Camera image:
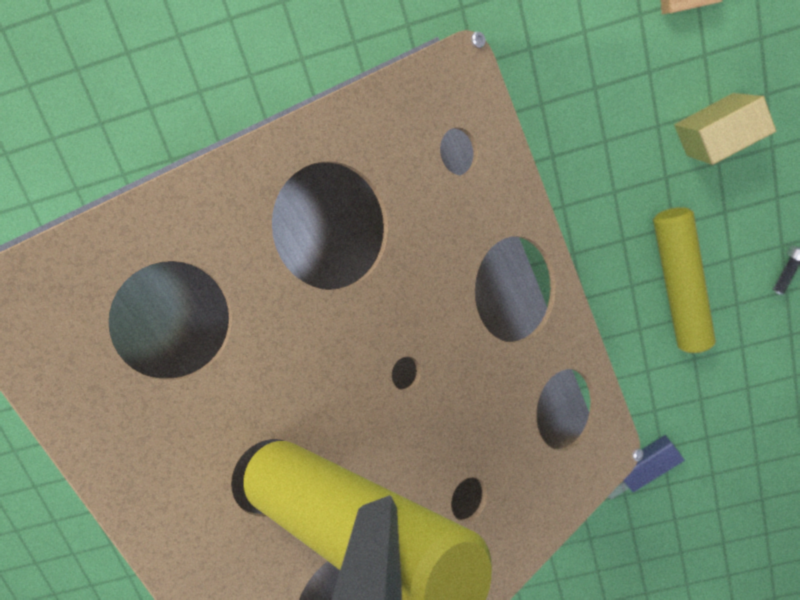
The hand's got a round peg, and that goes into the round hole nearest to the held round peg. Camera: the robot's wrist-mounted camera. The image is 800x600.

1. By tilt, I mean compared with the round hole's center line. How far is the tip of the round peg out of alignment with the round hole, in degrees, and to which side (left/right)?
4 degrees, left
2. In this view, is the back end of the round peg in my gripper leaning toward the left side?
No
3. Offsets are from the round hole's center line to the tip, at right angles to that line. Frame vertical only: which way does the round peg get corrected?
Toward the bottom
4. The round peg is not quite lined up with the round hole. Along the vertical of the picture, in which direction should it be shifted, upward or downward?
Downward
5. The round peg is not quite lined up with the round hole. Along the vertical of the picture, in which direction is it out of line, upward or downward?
Upward
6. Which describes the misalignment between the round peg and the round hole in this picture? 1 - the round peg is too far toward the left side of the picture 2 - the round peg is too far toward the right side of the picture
2
